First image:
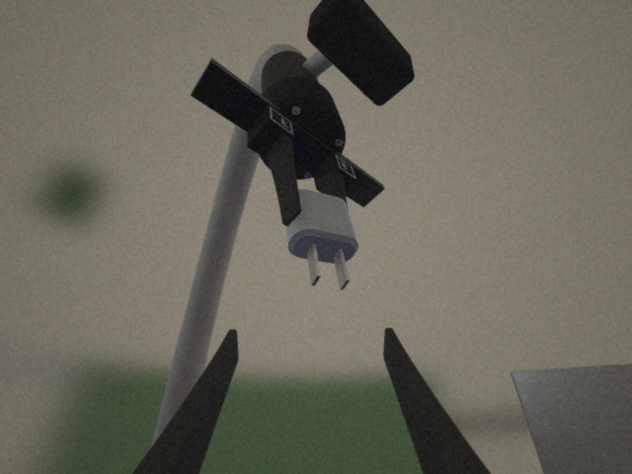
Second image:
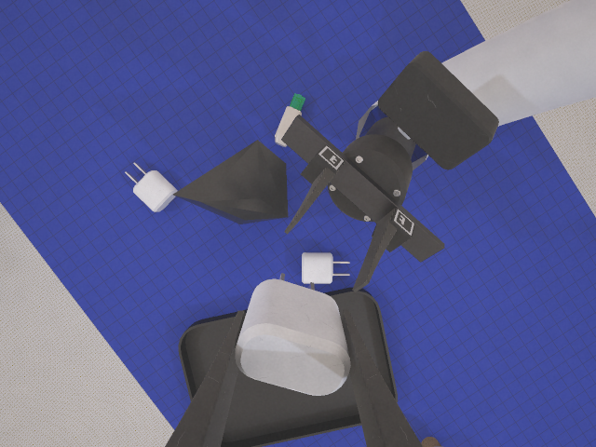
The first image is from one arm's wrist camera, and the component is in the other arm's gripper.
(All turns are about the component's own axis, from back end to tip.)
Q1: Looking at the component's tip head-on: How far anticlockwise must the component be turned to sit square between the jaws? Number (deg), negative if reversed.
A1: -19
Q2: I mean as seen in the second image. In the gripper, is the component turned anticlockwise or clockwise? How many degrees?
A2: 19 degrees clockwise
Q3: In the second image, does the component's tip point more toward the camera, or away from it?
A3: Away
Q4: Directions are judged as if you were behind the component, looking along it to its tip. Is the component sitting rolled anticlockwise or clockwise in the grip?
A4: Clockwise
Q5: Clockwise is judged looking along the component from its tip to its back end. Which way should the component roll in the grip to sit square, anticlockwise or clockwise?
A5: Clockwise
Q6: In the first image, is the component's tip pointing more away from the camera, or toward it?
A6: Toward
